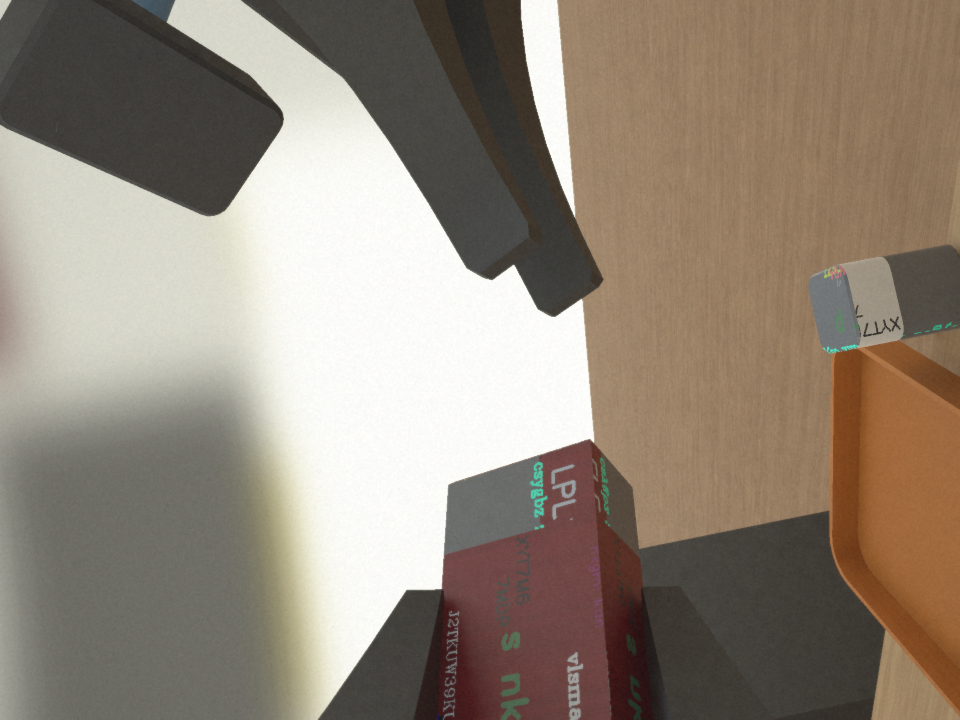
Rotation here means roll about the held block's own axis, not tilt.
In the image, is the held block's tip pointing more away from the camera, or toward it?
Away
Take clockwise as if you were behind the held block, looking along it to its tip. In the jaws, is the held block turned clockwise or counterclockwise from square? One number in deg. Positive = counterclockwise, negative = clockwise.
27
